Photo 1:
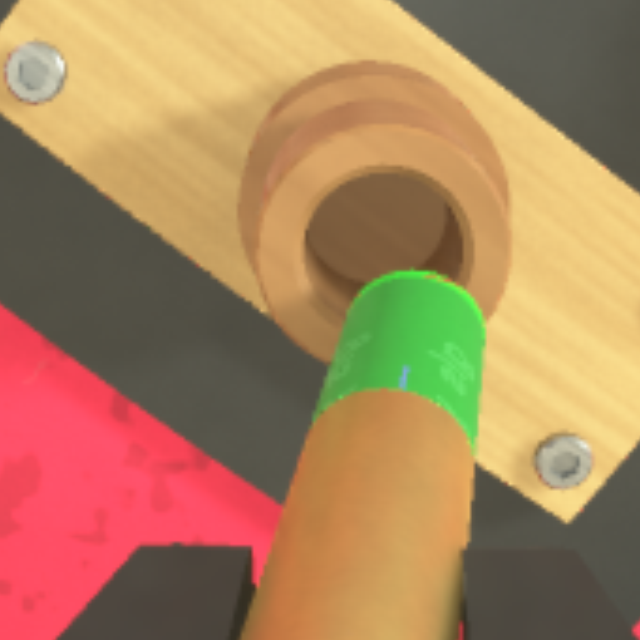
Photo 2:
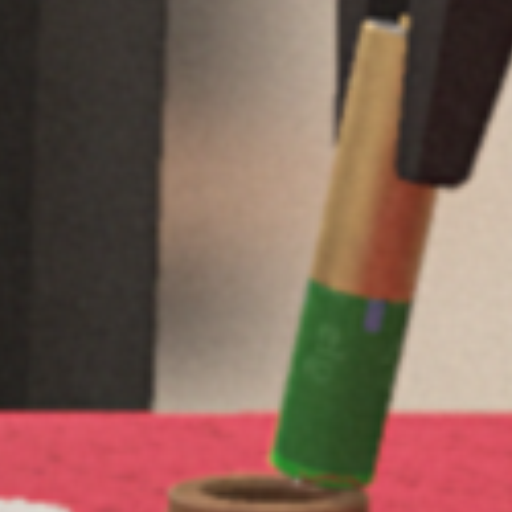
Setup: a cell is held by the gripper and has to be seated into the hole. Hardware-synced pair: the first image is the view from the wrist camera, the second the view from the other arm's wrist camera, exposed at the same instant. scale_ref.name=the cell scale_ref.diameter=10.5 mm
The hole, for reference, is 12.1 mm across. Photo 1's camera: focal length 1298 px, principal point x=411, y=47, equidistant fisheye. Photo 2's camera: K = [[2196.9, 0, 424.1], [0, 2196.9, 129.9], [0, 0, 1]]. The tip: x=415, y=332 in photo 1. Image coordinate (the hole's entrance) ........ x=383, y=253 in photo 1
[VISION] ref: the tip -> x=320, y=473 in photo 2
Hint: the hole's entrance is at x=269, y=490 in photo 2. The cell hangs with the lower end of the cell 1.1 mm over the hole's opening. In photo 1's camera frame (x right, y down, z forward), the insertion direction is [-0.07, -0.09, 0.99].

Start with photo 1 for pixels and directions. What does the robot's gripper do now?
Tilt the cell's back end 11 degrees to the right and 5 degrees toward the viewer, pivoting on its tip. Move the cell 0.9 mm to the left and 6.2 mm toward the viewer. Then slide it straight in.
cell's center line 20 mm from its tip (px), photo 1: x=387, y=471
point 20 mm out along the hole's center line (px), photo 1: x=401, y=336
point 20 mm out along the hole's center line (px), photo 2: x=277, y=281
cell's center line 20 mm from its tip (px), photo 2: x=364, y=275
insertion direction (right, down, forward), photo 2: [-0.04, 1.00, 0.02]
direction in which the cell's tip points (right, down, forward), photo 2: [-0.22, 0.97, 0.12]
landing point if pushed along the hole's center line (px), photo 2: x=320, y=484
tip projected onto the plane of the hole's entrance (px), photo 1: x=414, y=328
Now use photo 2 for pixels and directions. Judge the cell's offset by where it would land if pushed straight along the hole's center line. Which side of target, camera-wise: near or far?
Far.
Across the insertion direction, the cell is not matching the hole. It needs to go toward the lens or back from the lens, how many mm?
Toward the lens, 4.0 mm.
